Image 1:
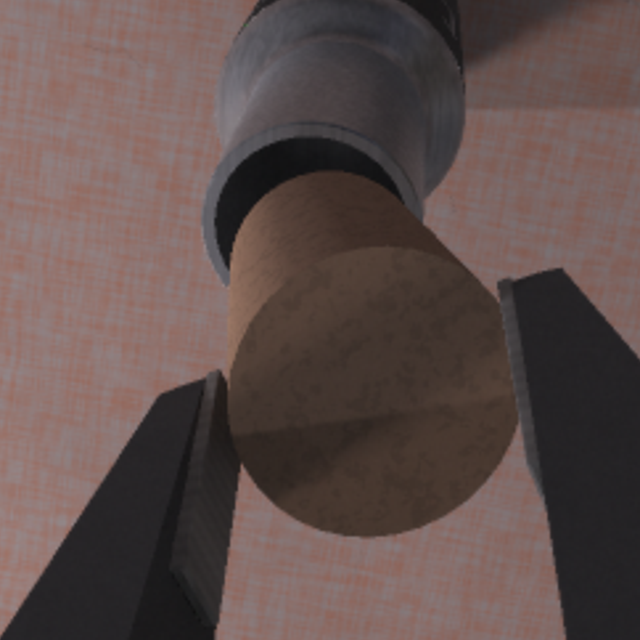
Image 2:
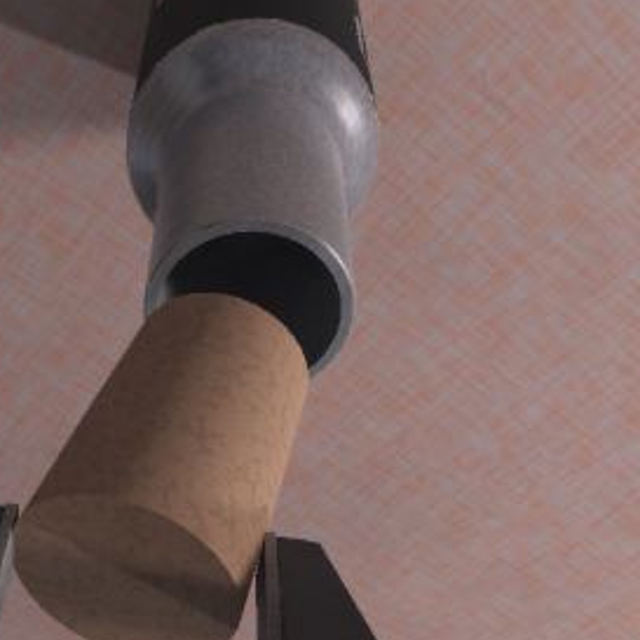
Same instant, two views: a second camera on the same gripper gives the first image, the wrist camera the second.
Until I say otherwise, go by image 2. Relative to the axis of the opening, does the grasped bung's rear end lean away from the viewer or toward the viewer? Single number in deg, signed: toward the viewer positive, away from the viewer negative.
-2
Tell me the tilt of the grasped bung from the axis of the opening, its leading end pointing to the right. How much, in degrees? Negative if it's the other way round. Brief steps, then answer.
Leading end at [220, 369]
30 mm back along its center line: [158, 506]
If it were straight, that would be at [214, 506]
The difference has a component of 56.9 px to the left
At about 7.52 px/mm, that's 56.9 / 7.52 = 7.6 mm
Its rear end leans asin(7.6 / 30) = 15° that way, so its leading end points to the right
So: 15
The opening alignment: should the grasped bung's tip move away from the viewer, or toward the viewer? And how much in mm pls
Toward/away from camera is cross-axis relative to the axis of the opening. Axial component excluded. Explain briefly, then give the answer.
Image 2: leading end at [220, 369], opening at [248, 314]
Image 1: leading end at [327, 266], opening at [311, 228]
Let g be the gap along the axis, d the offset away from image 2's camera, and s the offset to the right in image 2
s ≈ -4.0 mm
In image 2 it looks 8.0 mm out along the axis: 0.55 g + 0.83 d + 0.02 s = 8.0
In image 1 it looks 4.5 mm out along the axis: 0.42 g - 0.69 d + 0.59 s = 4.5
Solving: g = 15.5 mm, d = -0.5 mm
So: away, 0.5 mm
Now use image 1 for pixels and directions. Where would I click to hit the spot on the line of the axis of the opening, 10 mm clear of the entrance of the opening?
[304, 257]
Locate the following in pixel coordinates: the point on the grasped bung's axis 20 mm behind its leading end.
[347, 314]
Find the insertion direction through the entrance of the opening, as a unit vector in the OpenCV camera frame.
[0.05, -0.26, 0.96]
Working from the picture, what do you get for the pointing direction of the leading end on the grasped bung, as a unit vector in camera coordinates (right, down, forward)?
[-0.16, -0.11, 0.98]
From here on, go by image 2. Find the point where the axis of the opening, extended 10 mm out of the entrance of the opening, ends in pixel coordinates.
[247, 351]
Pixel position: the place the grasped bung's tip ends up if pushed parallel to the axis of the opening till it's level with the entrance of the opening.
[223, 311]
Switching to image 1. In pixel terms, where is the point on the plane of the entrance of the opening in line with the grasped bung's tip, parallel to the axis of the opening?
[336, 220]
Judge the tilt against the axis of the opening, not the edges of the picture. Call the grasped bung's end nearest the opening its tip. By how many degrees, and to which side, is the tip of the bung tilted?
10° to the left
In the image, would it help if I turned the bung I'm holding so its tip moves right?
Yes
